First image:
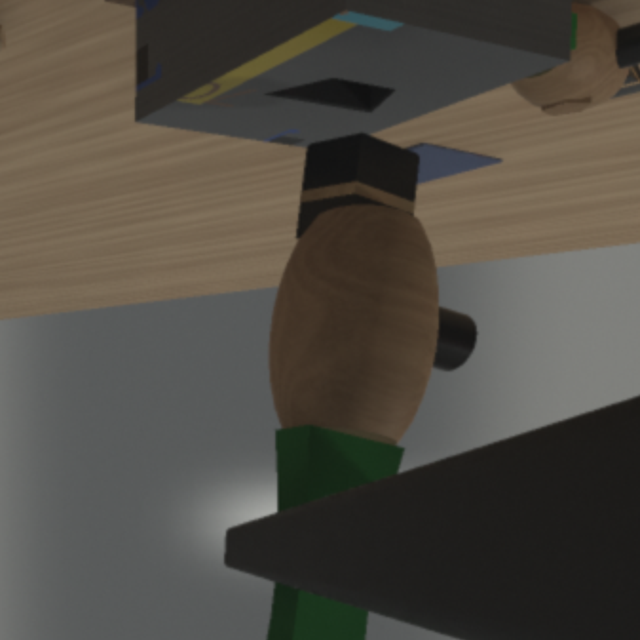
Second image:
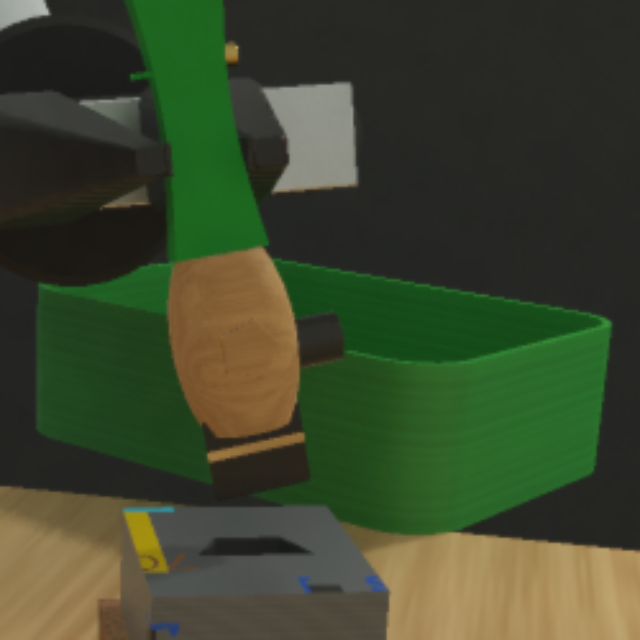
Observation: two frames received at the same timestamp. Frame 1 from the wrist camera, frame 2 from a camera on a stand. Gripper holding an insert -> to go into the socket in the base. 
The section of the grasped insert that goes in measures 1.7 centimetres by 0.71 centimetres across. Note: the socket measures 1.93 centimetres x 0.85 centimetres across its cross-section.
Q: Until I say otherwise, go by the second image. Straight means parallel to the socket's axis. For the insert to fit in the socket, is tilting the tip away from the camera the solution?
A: Yes
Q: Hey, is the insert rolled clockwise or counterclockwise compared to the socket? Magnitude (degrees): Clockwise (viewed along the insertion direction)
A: counterclockwise, 3.5°
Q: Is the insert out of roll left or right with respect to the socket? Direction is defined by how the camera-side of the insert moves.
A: right
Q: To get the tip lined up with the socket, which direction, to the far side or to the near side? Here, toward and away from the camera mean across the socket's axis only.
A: near side
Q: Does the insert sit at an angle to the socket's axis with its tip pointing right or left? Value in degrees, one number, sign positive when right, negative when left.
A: 12.4
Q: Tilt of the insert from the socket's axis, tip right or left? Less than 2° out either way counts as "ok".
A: right
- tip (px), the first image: x=373, y=151
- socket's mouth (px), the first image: x=341, y=94
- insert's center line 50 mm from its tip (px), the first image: x=332, y=504
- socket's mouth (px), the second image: x=252, y=545
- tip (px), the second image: x=259, y=487
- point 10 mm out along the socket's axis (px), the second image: x=255, y=490
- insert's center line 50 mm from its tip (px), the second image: x=209, y=197
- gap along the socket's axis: 9 mm
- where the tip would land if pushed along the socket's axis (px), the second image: x=256, y=537
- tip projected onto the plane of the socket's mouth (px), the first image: x=374, y=85
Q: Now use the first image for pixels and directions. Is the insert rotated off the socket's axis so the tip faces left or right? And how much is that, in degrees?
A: right, 5.2°
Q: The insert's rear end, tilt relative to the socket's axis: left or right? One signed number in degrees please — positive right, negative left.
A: -5.2
